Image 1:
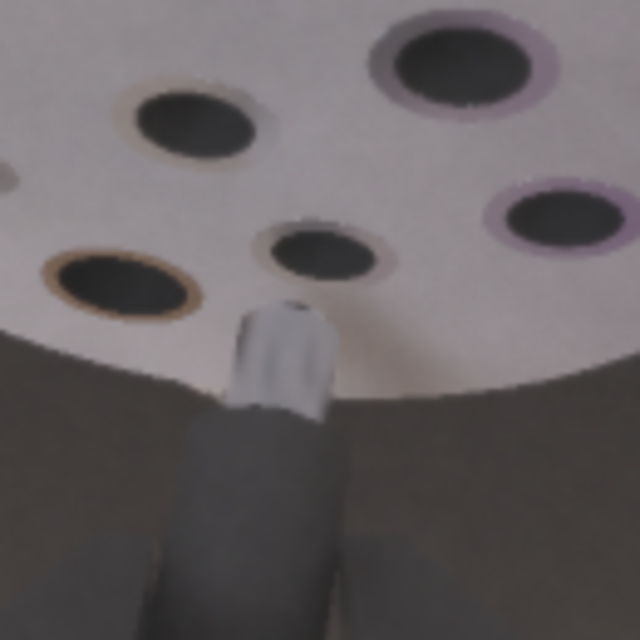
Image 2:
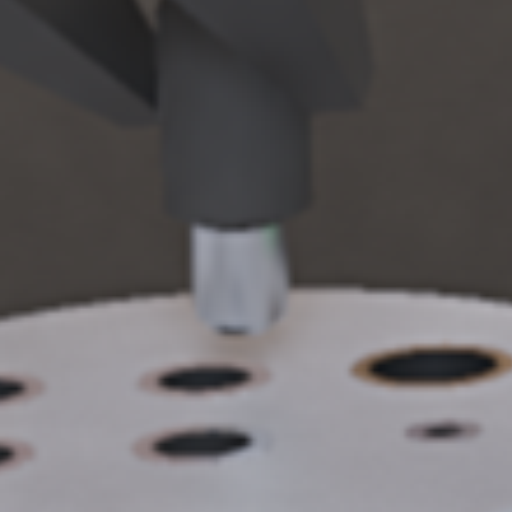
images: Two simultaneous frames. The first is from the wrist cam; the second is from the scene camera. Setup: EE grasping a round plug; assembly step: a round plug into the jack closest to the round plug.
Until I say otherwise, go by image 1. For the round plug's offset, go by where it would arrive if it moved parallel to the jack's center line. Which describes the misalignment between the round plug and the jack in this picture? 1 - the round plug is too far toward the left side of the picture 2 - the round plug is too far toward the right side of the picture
1
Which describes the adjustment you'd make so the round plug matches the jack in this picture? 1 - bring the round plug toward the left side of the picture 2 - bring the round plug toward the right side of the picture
2
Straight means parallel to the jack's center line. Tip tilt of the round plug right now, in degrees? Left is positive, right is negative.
-3°
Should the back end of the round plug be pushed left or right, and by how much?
Right, 3°
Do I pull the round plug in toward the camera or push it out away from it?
Pull it in toward the camera, 5 mm.
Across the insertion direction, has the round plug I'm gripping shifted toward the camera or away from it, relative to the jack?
It has shifted away from the camera.
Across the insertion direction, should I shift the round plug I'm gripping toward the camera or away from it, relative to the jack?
I should shift it toward the camera.
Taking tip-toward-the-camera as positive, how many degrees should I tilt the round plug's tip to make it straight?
3 degrees
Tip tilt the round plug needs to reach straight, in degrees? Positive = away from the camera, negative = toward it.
-3°
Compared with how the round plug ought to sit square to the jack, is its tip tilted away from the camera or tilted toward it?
Away from the camera
